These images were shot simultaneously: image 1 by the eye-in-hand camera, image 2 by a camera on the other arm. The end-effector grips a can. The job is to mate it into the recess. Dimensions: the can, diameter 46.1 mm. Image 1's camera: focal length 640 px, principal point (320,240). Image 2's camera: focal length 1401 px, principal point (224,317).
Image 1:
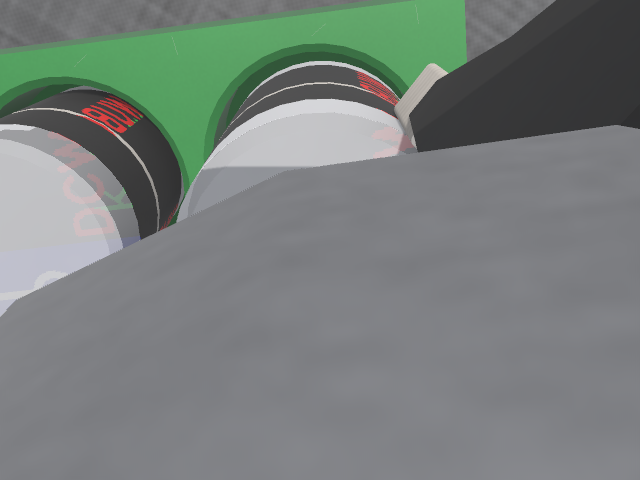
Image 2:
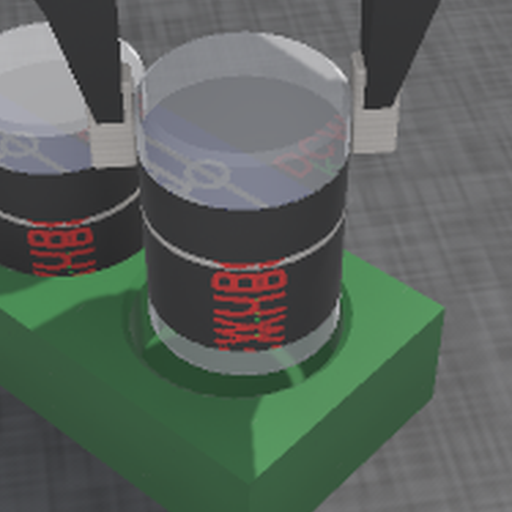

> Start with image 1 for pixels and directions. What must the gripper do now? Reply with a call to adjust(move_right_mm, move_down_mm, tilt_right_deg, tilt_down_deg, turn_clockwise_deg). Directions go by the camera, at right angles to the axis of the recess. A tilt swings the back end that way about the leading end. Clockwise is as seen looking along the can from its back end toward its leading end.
adjust(-1.1, 1.5, 0, 0, 0)
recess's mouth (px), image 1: (318,162)
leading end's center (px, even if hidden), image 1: (322,156)
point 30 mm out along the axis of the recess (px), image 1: (317,201)
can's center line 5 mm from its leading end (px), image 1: (322,161)
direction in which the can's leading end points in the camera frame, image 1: [0.00, -0.38, 0.93]
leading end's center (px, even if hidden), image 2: (244,310)
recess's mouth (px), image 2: (236,311)
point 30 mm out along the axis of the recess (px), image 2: (235,219)
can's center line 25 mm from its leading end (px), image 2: (243,234)
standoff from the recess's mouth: 0.000 m
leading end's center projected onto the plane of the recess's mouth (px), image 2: (244,310)
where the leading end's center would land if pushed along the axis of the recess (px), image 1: (322,156)
